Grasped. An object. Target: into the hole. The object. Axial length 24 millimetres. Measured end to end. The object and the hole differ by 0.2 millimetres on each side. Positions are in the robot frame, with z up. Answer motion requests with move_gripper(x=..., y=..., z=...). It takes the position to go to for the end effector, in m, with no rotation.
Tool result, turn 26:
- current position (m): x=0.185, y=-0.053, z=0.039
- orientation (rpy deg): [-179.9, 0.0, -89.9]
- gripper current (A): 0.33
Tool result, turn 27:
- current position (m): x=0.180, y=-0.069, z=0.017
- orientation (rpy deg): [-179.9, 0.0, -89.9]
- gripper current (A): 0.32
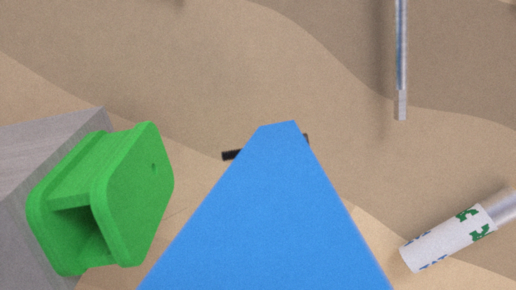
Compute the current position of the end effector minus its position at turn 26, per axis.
x=-0.005, y=-0.016, z=-0.022
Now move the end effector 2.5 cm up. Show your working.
Now at x=0.180, y=-0.069, z=0.017
Move by x=0.000, y=0.000, z=0.025
x: 0.180 + 0.000 = 0.180
y: -0.069 + 0.000 = -0.069
z: 0.017 + 0.025 = 0.042
Final answer: move_gripper(x=0.180, y=-0.069, z=0.042)
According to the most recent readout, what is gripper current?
0.32 A
